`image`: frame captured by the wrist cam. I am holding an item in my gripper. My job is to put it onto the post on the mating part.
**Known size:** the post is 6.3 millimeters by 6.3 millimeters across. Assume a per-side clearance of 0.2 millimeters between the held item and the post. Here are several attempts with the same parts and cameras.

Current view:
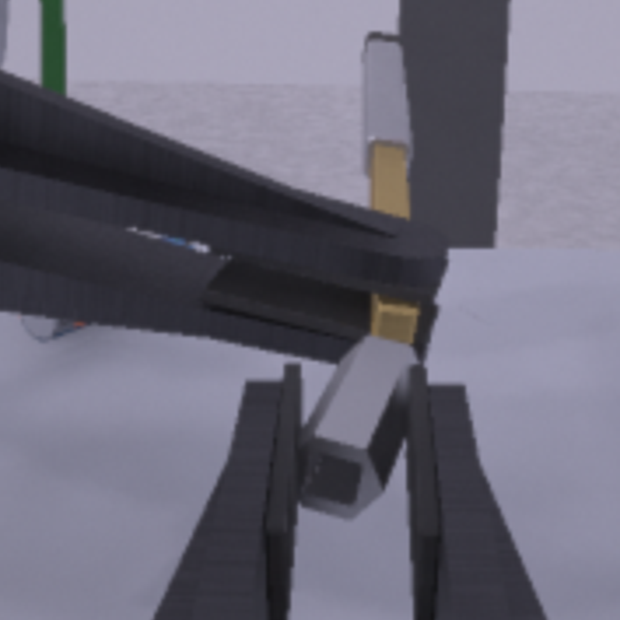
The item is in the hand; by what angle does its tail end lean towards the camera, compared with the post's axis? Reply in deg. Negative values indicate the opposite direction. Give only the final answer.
3
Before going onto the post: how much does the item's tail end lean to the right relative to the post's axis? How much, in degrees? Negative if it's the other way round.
-13
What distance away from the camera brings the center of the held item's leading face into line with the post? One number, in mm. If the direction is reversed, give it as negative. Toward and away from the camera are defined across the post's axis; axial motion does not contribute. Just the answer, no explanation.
-1.2
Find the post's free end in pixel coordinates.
(394, 327)

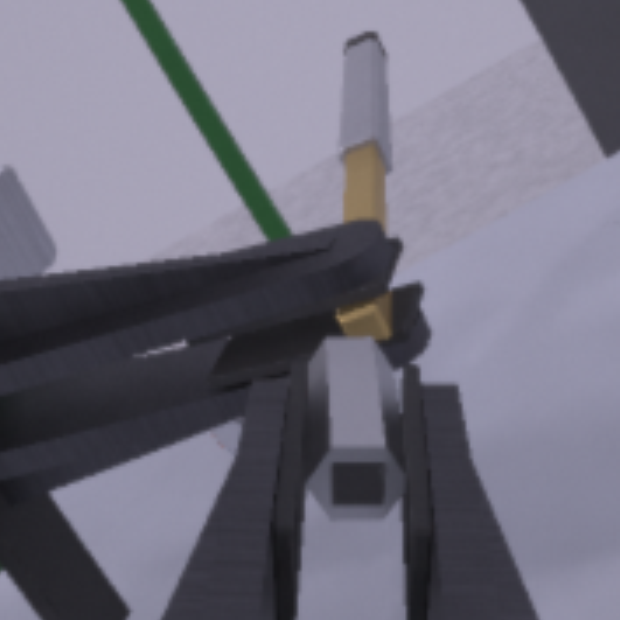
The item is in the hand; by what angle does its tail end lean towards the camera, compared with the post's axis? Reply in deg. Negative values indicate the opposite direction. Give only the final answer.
1
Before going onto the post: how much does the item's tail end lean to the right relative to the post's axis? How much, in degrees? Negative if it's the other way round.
3
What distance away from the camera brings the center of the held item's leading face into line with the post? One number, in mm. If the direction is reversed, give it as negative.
-0.8
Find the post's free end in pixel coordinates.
(364, 329)
